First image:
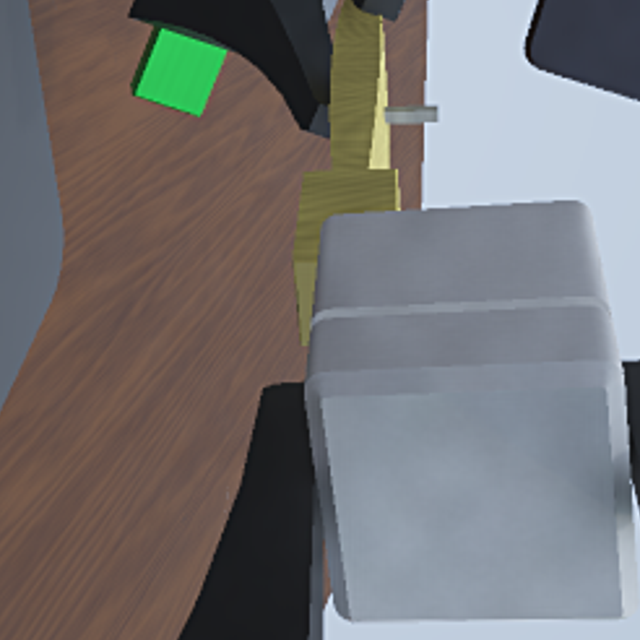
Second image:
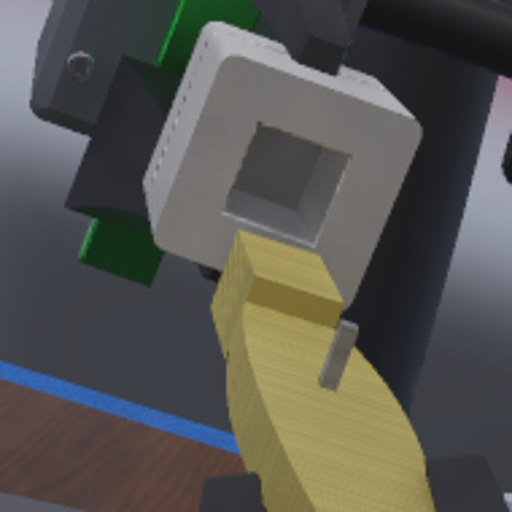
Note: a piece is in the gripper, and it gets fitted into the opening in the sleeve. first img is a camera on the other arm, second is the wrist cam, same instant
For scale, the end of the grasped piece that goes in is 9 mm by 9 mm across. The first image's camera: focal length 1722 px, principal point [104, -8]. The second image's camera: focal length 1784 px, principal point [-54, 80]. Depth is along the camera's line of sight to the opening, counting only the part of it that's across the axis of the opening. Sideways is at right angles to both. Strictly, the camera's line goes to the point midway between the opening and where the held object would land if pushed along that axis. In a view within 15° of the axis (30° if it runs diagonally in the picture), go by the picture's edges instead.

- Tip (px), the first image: [346, 304]

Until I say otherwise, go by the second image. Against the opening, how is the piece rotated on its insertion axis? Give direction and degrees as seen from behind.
Anticlockwise 2.4°

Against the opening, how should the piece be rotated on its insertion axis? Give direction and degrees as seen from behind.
Clockwise 2.4°
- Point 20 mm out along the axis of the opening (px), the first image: [459, 213]
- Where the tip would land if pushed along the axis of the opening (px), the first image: [345, 317]

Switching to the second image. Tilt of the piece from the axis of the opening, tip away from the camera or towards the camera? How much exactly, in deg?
0.0°
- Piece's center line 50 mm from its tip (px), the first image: [362, 77]

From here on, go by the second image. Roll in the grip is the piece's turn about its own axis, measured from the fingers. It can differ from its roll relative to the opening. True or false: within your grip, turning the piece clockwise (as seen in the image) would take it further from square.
True

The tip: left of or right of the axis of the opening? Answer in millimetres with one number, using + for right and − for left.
-6

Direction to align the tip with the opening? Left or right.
Right
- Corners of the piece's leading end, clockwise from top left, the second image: [238, 230], [316, 255], [289, 328], [212, 304]
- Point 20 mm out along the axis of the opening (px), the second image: [312, 234]
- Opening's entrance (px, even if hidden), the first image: [464, 323]
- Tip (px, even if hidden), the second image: [264, 279]
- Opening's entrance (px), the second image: [286, 184]

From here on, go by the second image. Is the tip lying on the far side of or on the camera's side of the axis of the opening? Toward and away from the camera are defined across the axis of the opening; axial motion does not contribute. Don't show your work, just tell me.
Far side

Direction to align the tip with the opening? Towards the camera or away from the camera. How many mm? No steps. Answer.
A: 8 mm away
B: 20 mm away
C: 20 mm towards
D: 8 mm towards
D
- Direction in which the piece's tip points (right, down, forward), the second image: [0.06, -0.18, 0.98]
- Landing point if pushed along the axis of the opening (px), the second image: [261, 273]
